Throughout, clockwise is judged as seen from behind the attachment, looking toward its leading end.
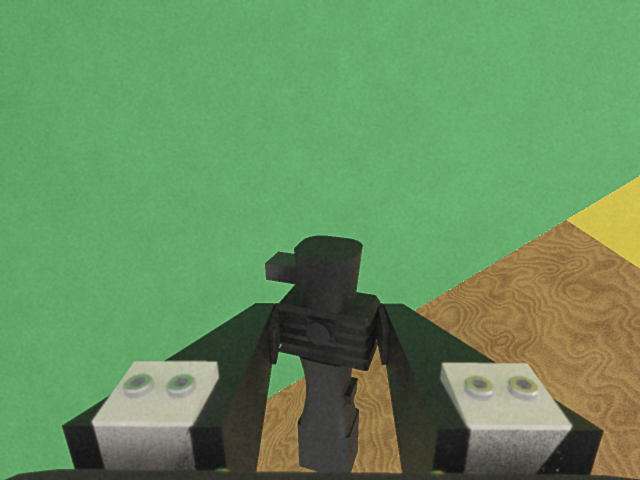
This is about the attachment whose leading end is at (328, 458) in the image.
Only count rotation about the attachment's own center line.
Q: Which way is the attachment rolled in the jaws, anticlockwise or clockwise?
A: clockwise
